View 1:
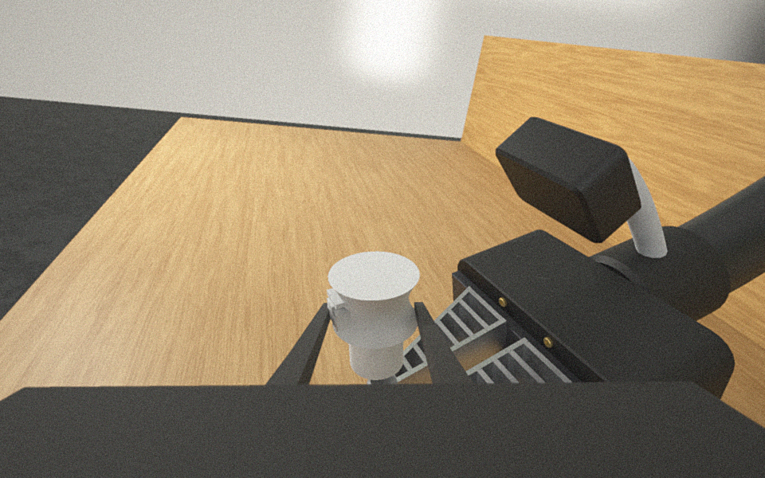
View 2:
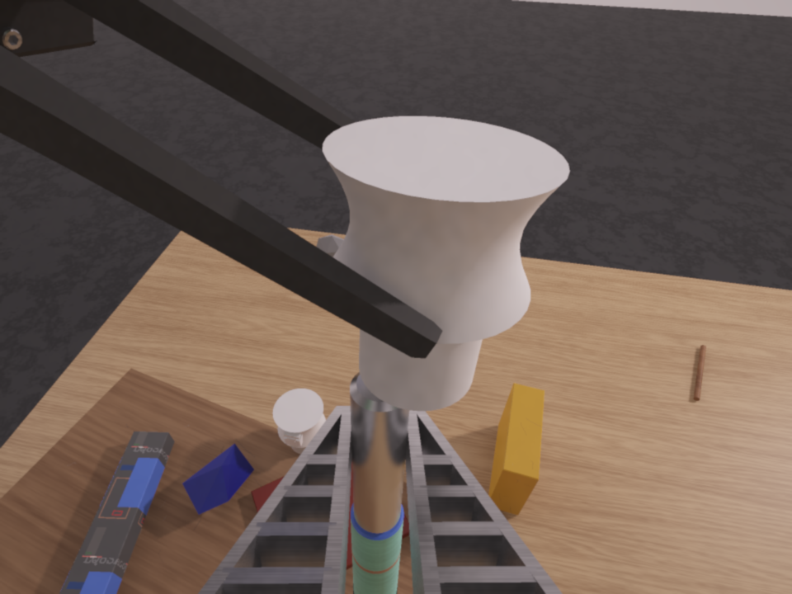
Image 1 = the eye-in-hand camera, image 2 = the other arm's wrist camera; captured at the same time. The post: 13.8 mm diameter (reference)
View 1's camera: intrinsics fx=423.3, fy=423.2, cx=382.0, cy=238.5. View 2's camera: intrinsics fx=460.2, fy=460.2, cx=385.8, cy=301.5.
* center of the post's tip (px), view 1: [382, 380]
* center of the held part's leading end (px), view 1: [376, 360]
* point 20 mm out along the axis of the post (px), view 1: [382, 347]
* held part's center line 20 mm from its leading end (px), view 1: [375, 325]
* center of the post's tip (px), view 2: [380, 383]
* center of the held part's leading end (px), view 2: [415, 367]
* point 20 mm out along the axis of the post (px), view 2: [382, 312]
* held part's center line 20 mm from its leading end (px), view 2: [425, 291]
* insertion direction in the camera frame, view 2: [-0.03, 0.80, 0.60]
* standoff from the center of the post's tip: 5.4 mm
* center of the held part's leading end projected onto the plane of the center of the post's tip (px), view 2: [414, 384]
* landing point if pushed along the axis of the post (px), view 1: [376, 368]
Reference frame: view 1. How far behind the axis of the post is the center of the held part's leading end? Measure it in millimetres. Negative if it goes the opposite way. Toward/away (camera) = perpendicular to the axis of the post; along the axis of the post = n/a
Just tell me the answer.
7.0
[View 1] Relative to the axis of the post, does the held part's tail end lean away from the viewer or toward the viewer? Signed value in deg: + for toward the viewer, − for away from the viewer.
-1
